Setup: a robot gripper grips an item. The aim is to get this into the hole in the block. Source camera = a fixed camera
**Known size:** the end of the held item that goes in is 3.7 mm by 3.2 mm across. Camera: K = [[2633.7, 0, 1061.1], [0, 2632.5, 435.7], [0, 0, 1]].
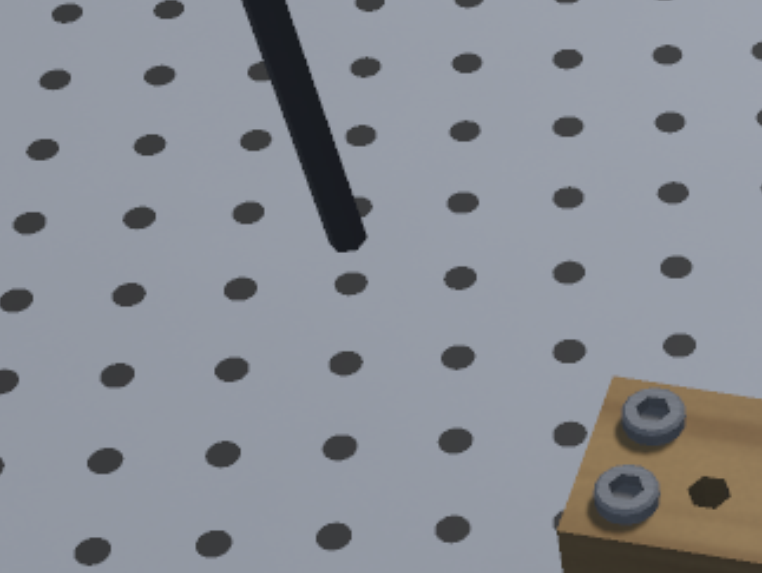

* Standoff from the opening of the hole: 12.4 mm

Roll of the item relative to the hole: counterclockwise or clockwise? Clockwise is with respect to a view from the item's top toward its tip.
Counterclockwise

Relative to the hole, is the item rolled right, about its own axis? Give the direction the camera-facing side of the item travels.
Yes
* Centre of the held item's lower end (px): [349, 242]
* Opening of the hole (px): [709, 492]
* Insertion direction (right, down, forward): [-0.06, 0.65, 0.76]
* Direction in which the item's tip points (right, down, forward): [0.06, 0.68, 0.73]

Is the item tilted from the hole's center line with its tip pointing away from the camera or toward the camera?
Toward

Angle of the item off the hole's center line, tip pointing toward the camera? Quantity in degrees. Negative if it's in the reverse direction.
4
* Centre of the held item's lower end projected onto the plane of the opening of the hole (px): [367, 329]

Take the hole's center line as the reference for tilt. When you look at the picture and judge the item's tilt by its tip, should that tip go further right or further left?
The tip should go further left.

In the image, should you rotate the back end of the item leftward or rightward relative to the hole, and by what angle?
Rightward, 6°

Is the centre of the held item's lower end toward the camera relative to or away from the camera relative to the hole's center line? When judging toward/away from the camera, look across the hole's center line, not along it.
Away

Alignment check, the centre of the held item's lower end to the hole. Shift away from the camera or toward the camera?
Toward

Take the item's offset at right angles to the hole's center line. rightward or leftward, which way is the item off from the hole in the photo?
leftward

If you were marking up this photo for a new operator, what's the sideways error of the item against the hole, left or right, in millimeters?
Left, 30.1 mm
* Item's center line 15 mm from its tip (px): [306, 122]
